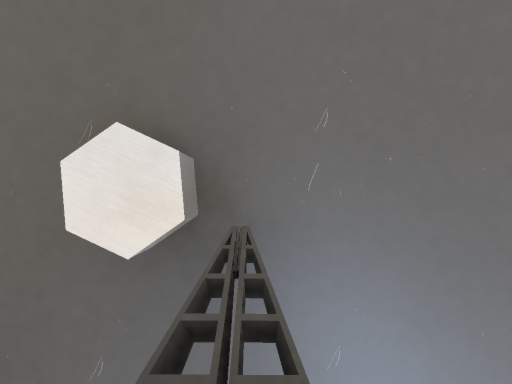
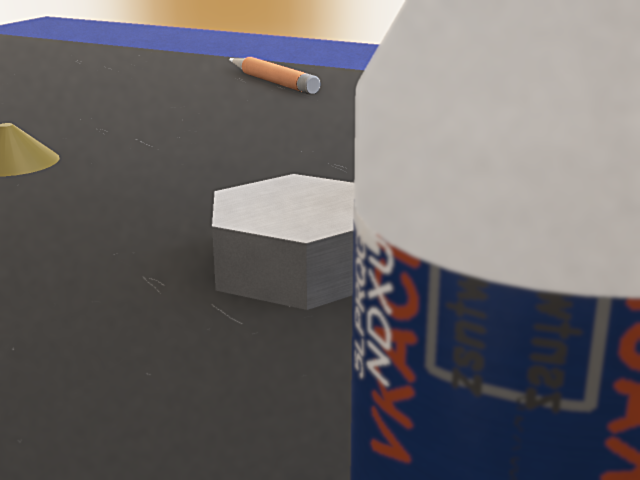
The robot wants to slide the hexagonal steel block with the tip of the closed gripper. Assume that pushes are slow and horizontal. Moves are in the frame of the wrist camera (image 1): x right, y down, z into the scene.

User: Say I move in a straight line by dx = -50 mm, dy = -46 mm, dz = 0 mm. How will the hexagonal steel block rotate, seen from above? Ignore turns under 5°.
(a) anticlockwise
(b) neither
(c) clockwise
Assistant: a

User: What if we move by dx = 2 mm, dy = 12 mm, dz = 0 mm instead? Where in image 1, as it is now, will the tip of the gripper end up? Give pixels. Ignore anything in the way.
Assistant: [243, 249]

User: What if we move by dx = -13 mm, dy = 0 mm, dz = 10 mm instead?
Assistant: [222, 227]

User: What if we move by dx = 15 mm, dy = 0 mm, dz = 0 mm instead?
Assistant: [265, 230]

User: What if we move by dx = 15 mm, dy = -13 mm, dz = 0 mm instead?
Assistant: [265, 209]

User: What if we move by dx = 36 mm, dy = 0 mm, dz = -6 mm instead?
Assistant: [302, 232]
